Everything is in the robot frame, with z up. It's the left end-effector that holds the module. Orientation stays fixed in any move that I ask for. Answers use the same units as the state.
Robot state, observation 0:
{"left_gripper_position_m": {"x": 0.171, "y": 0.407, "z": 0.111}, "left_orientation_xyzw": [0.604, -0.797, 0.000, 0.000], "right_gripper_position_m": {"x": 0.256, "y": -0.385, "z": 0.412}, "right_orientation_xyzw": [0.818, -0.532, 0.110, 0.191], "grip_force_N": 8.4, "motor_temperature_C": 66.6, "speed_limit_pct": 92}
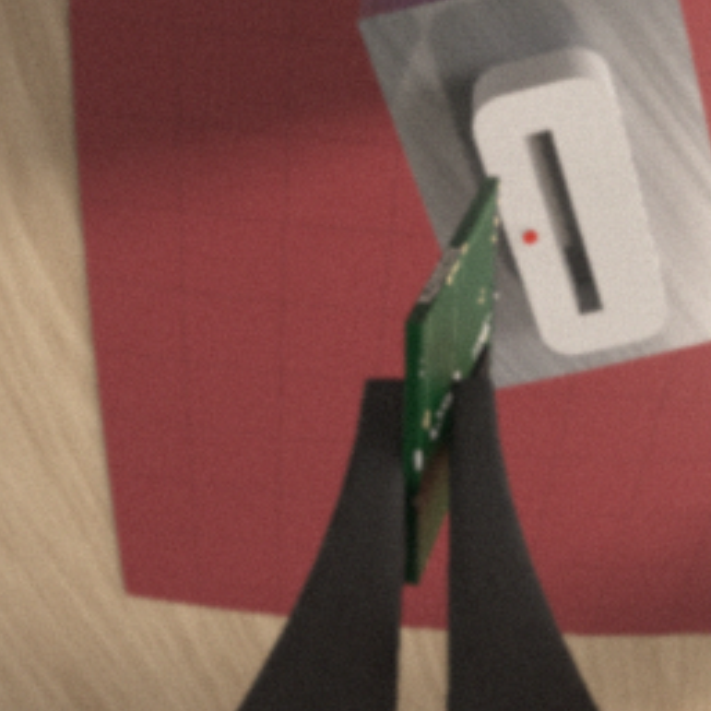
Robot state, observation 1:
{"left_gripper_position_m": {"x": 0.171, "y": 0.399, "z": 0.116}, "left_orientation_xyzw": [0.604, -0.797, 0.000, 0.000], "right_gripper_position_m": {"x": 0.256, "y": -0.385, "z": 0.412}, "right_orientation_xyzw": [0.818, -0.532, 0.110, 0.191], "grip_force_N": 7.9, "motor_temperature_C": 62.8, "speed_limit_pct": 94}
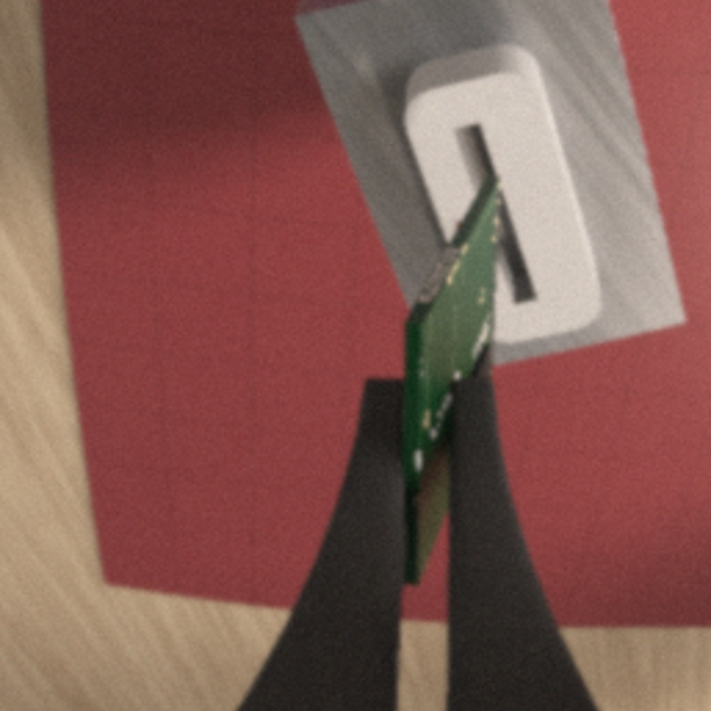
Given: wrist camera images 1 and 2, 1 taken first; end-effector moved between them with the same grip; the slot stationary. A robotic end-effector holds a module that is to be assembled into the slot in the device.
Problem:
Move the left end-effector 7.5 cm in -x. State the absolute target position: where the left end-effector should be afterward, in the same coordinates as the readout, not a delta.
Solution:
{"x": 0.096, "y": 0.399, "z": 0.116}
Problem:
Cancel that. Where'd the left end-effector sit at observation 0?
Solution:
{"x": 0.171, "y": 0.407, "z": 0.111}
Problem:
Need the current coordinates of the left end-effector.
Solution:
{"x": 0.171, "y": 0.399, "z": 0.116}
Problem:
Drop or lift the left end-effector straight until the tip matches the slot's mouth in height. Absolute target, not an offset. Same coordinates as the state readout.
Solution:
{"x": 0.171, "y": 0.399, "z": 0.103}
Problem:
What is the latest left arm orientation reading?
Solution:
[0.604, -0.797, 0.000, 0.000]
